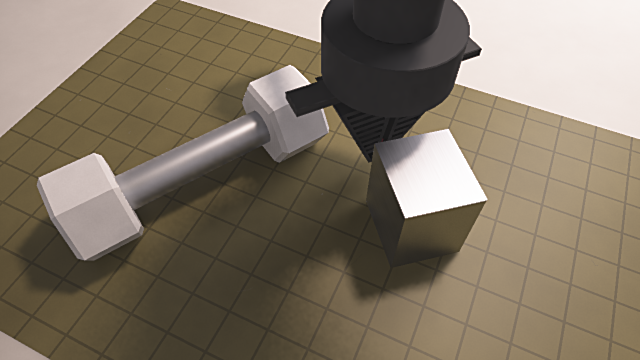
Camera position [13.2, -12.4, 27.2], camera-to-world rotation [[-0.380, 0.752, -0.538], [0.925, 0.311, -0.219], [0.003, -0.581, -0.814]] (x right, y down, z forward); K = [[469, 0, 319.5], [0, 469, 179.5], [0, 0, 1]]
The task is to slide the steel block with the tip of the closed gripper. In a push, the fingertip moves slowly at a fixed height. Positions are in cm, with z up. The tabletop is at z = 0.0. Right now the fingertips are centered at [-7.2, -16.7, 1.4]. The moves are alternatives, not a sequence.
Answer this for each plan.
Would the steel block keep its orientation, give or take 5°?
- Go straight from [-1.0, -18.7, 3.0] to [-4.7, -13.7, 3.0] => No.
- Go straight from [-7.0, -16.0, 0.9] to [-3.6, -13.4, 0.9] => No.
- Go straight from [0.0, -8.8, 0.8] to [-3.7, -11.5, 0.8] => No.
